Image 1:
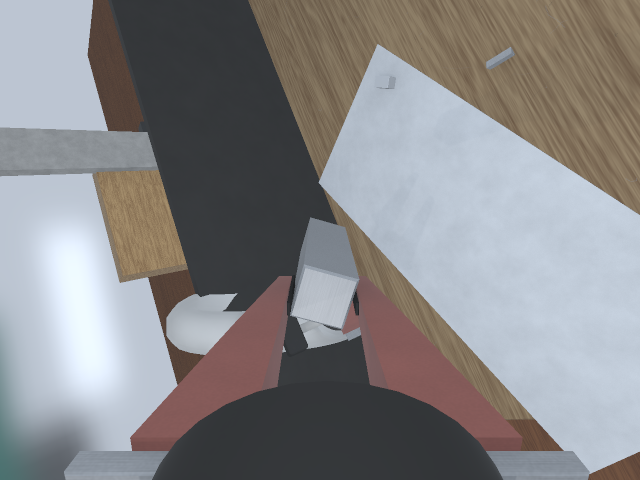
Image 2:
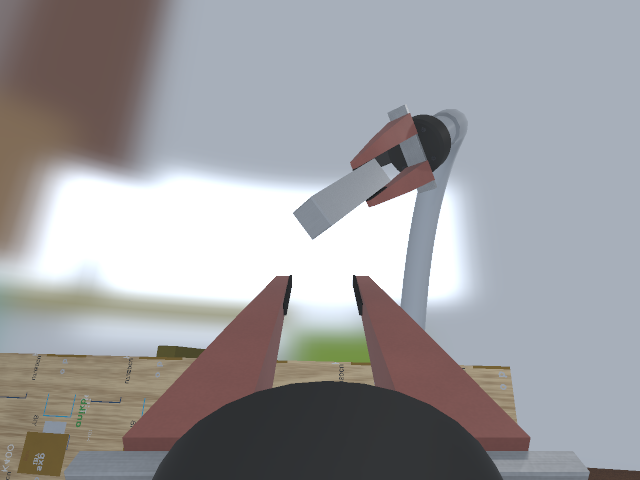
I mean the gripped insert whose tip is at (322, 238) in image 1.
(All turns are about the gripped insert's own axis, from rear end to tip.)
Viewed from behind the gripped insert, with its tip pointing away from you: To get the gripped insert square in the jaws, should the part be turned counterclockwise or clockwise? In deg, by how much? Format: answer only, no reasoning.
Counterclockwise, 16°
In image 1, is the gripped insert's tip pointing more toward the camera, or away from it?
Away
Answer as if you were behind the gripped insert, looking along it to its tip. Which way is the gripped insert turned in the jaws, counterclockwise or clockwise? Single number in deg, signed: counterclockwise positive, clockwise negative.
-16
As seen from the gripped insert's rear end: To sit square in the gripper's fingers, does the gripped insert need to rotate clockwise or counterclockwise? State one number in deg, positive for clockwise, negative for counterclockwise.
-16
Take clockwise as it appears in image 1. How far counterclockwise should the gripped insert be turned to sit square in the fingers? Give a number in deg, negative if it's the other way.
+16
